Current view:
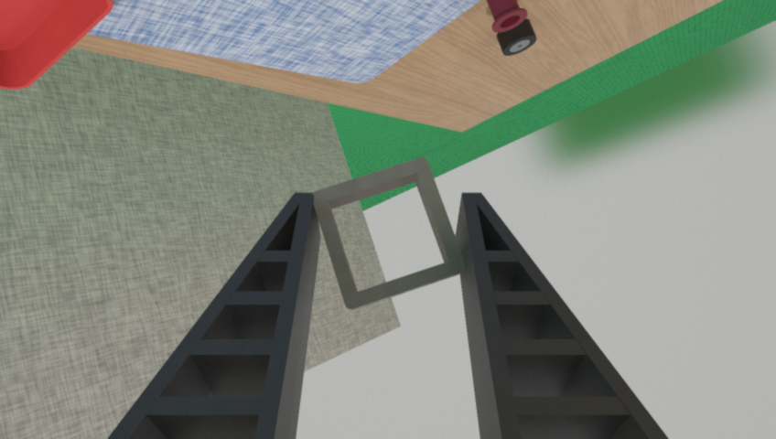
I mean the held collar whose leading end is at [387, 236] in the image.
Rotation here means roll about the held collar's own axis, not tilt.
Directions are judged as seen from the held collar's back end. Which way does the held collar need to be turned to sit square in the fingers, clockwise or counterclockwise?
Clockwise

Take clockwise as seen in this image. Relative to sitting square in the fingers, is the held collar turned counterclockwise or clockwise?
Counterclockwise

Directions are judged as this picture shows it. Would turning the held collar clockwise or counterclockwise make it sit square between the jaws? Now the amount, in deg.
18° clockwise
